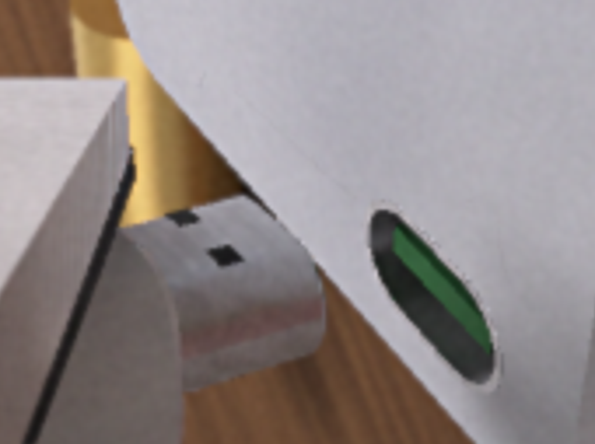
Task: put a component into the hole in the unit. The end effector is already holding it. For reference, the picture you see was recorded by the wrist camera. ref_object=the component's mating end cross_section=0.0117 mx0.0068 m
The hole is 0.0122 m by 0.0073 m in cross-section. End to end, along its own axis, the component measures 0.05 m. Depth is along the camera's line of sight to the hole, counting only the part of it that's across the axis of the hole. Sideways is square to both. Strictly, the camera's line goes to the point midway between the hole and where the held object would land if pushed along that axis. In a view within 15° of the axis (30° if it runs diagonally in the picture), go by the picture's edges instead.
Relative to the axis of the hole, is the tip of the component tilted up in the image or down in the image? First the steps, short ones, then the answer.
Tip at (278, 271)
10 mm back along its center line: (108, 320)
If it were straight, that would be at (117, 350)
The difference has a component of 30.5 px up in the image
At about 19.12 px/mm, that's 30.5 / 19.12 = 1.6 mm
Its tail end leans asin(1.6 / 10) = 9° that way, so its tip points down in the image
=> down
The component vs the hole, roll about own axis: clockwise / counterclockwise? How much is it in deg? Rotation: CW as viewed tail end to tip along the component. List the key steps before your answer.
Across its tip, its midline runs from (276, 216) to (279, 326)
Matched to the hole, that would run from (285, 226) to (270, 316)
So it's rolled about 18° counterclockwise
=> counterclockwise, 18 degrees
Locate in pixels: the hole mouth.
(430, 295)
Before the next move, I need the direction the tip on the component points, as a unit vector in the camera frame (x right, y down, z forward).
[0.84, -0.14, 0.52]
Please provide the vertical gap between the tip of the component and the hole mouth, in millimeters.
7.5 mm
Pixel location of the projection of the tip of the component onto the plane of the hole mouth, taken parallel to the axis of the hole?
(388, 218)
